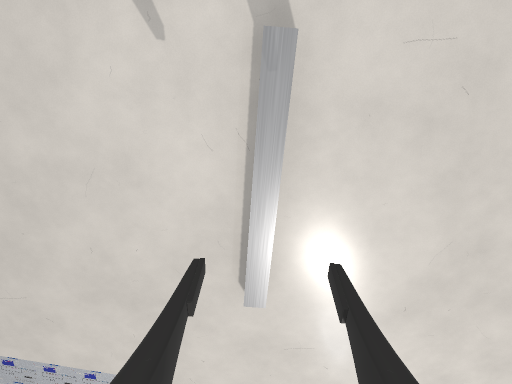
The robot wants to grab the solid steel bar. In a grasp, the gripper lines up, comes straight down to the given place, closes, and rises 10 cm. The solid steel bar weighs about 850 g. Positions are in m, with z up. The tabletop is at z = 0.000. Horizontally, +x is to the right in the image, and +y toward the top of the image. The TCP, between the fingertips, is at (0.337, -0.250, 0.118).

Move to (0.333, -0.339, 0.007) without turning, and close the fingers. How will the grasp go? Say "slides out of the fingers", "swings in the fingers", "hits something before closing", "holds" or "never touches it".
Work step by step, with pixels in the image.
Open fingertips: (228, 261) and (292, 264)
Their height above the table: 0.007 m
Way in: clear.
The fingers overlap it by 0.012 m from their tips.
Width at the pads: 0.022 m
Once gripped, the pads press on it head-on.
Weight: about 850 g
Center of mass: (264, 193), 0.078 m horizontally from the middle of where it's gripped
That's more twist than the pads can resist.
Answer: swings in the fingers
